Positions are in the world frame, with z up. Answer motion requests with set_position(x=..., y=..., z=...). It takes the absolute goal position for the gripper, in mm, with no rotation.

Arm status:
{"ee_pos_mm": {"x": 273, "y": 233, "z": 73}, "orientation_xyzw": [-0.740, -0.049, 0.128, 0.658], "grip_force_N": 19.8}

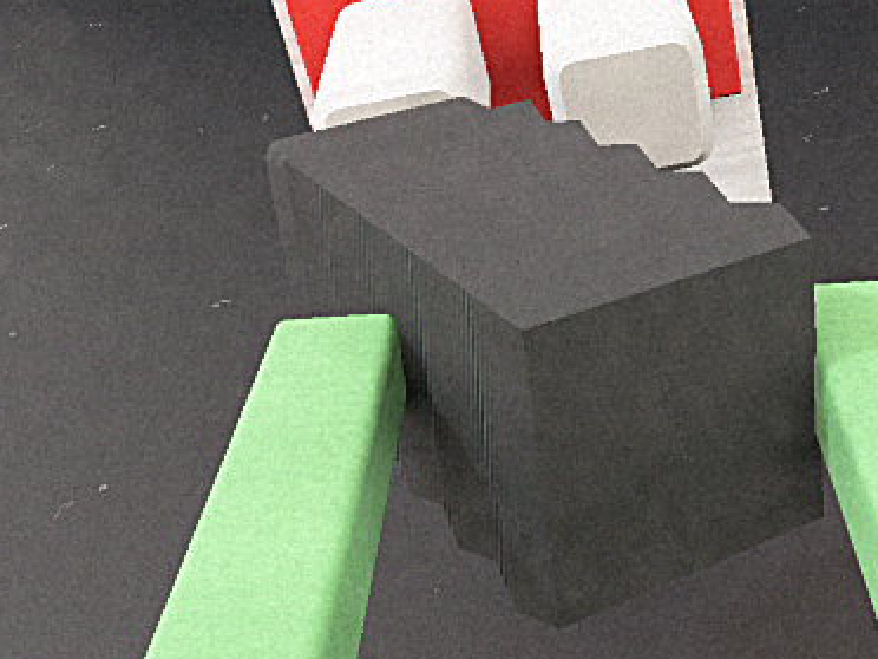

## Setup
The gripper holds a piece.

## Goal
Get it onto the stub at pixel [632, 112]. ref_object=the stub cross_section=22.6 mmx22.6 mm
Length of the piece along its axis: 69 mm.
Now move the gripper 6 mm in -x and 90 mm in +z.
set_position(x=267, y=233, z=163)
